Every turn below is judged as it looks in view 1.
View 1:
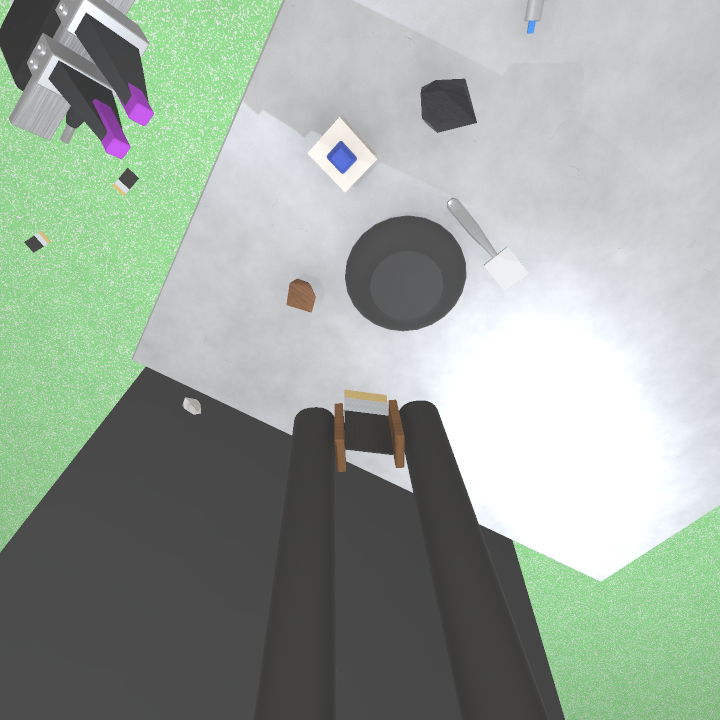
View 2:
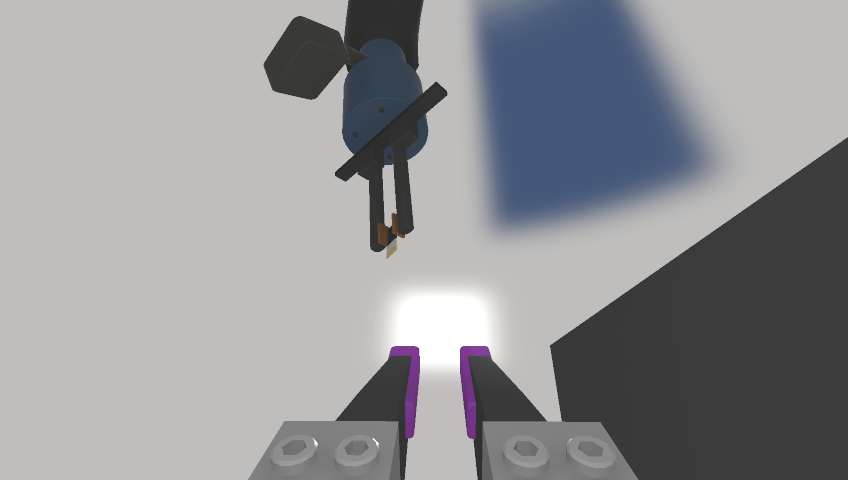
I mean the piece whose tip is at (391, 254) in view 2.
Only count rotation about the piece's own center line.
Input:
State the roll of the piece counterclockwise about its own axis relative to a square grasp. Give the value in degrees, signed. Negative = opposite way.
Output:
-12
